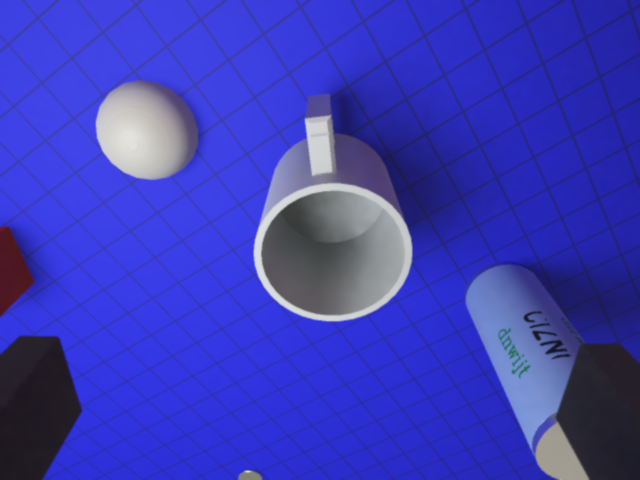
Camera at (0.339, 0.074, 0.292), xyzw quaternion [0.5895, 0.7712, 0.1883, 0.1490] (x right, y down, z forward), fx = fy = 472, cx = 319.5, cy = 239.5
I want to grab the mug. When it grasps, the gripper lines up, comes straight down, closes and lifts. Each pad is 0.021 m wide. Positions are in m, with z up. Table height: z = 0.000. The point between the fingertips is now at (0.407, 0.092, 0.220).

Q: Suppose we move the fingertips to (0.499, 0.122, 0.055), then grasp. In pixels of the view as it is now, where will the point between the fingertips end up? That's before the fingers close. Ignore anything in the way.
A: (329, 302)

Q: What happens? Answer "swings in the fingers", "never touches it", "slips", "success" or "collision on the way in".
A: slips

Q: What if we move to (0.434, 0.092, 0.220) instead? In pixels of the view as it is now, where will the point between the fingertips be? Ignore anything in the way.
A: (288, 465)

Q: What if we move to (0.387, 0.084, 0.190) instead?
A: (307, 223)

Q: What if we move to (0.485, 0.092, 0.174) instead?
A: (264, 442)

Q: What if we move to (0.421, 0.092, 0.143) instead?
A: (311, 252)
